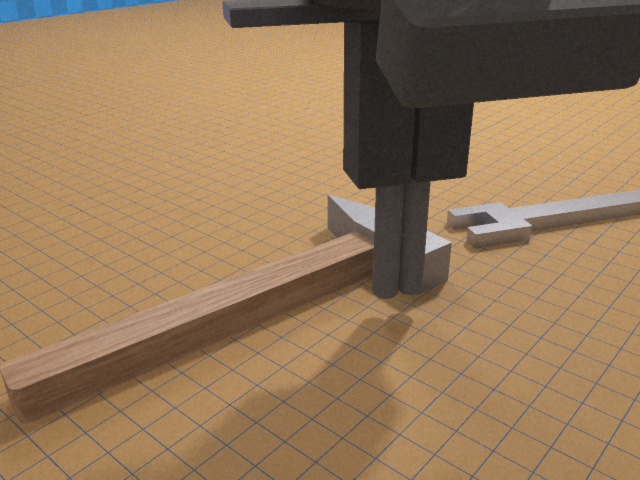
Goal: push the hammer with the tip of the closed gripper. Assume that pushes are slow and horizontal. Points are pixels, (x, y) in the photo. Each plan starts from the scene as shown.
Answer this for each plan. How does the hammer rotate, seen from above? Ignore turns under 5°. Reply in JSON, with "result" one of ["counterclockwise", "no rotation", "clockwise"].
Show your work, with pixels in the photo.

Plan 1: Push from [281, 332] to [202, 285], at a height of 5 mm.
Center of mass: [369, 250]
Looking along the push, its line passes 72 mm left of the center of mass.
Pushing on the left turns it clockwise.
Answer: {"result": "clockwise"}

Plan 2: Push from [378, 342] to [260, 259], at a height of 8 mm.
Center of mass: [369, 250]
Looking along the push, its line passes 45 mm left of the center of mass.
Pushing on the left turns it clockwise.
Answer: {"result": "clockwise"}

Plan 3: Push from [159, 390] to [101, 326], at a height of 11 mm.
Center of mass: [369, 250]
Looking along the push, its line passes 127 mm left of the center of mass.
Pushing on the left turns it clockwise.
Answer: {"result": "clockwise"}
